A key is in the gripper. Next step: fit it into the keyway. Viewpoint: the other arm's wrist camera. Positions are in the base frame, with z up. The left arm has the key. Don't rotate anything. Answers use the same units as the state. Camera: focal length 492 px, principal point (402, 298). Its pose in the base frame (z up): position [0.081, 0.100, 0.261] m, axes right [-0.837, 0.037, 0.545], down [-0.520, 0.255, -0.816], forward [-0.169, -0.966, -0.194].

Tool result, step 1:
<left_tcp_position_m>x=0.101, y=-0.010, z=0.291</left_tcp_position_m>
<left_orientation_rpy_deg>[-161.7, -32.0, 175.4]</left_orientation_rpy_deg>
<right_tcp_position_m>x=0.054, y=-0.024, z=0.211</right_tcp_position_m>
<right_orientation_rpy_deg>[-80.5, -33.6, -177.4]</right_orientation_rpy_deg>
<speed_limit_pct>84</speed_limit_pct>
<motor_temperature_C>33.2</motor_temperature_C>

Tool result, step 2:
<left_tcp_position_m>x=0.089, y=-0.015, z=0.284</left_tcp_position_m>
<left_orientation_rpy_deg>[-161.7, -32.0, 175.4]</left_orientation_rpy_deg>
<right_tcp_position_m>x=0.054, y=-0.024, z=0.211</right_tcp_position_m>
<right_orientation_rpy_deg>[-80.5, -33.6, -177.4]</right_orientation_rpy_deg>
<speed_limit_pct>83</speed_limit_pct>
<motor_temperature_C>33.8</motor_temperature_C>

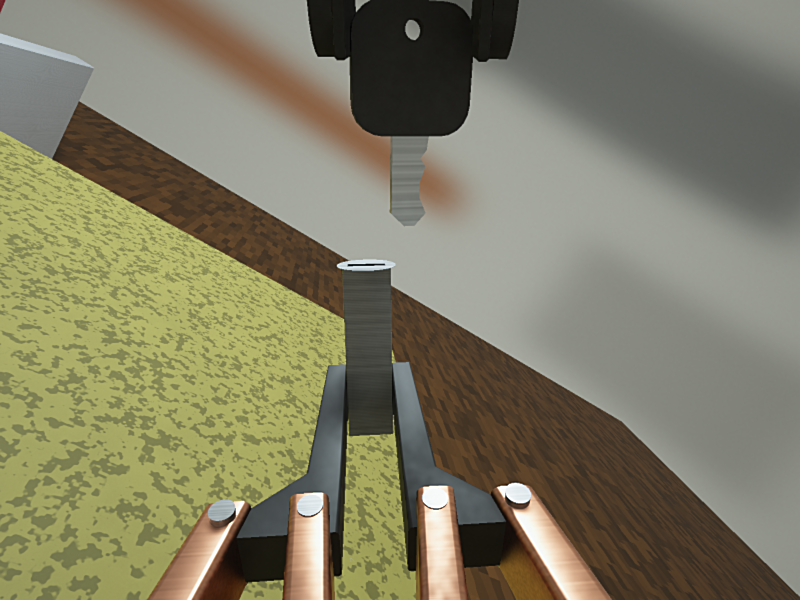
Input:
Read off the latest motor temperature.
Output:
33.8 C
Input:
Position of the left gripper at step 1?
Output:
x=0.101, y=-0.010, z=0.291
